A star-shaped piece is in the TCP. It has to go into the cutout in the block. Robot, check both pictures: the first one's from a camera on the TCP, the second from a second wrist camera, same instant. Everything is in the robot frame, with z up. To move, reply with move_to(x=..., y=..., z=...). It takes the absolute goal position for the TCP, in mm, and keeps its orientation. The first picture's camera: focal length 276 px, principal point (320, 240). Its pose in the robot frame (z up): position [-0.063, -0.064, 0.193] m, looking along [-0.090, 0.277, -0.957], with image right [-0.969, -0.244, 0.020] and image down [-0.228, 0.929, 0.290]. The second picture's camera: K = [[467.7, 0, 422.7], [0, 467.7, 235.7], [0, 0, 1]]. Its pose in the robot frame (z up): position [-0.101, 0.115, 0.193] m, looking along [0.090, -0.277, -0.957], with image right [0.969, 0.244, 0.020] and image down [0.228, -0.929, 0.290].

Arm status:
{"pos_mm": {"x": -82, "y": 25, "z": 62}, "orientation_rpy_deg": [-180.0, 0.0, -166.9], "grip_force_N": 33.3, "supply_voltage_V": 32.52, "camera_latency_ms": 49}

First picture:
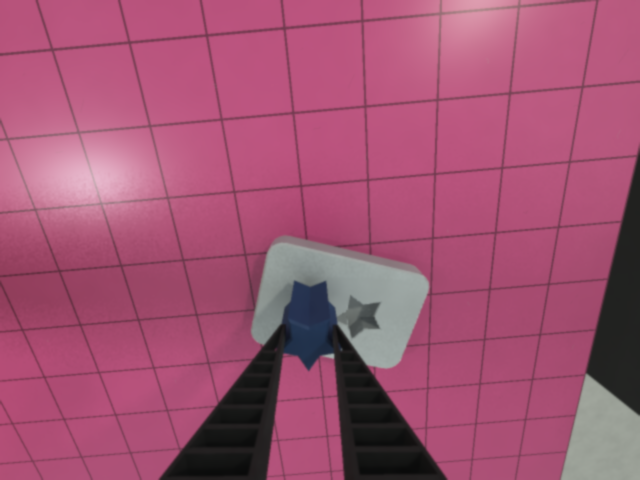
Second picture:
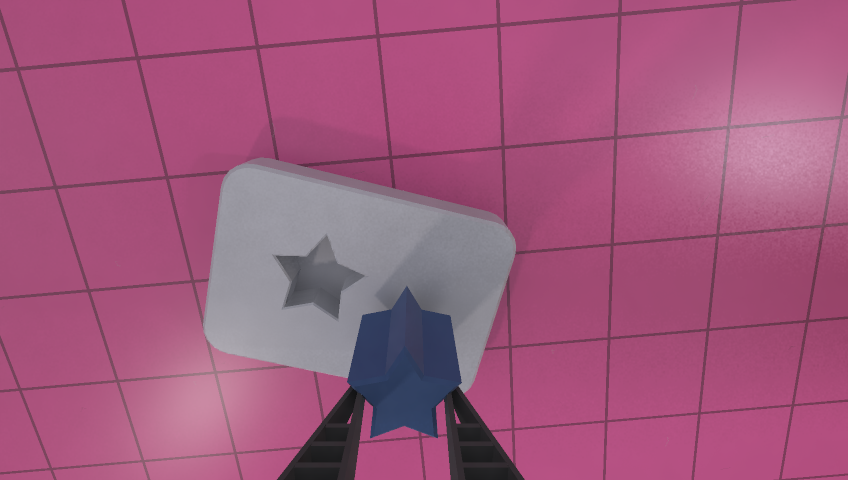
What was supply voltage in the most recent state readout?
32.52 V
